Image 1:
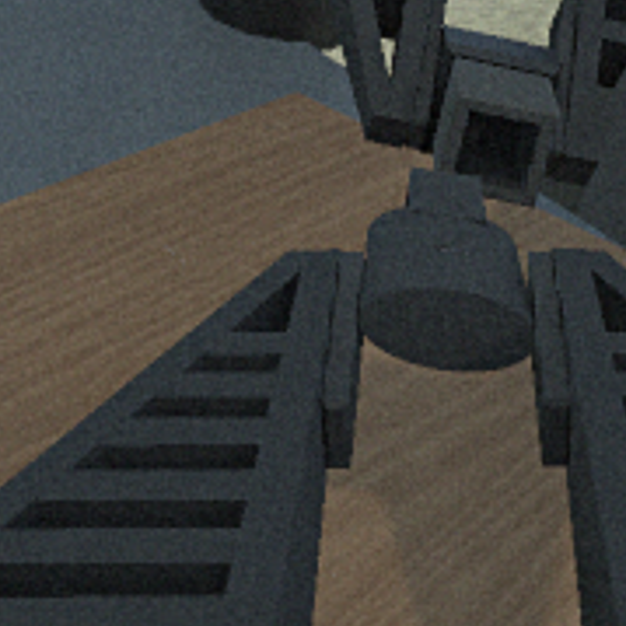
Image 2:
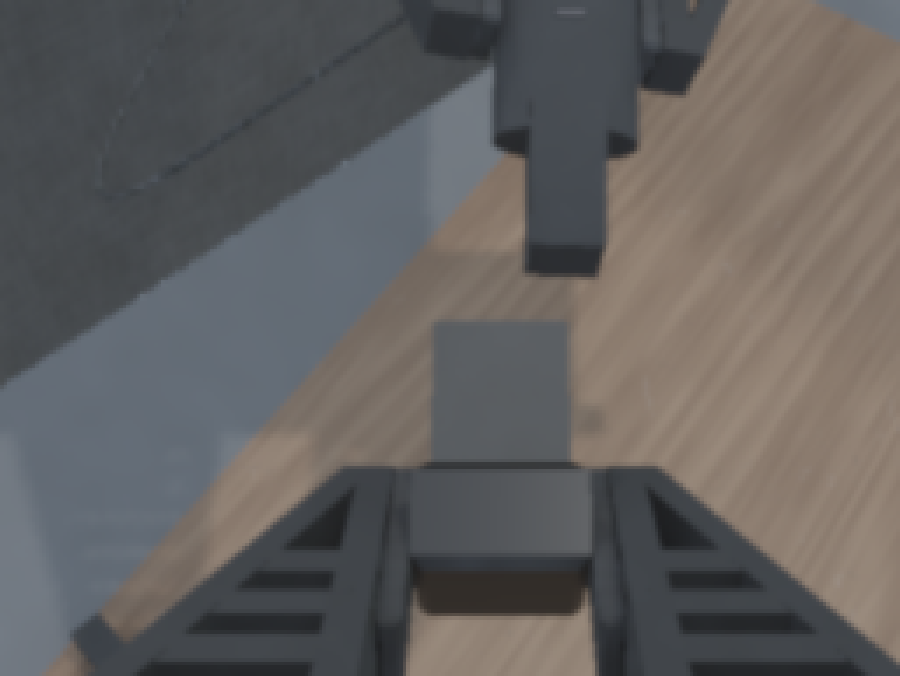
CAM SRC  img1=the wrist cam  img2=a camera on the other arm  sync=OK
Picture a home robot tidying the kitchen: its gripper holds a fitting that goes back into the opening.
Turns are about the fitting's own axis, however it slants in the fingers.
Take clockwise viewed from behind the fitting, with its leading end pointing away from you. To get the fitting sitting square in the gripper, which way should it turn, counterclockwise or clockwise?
counterclockwise
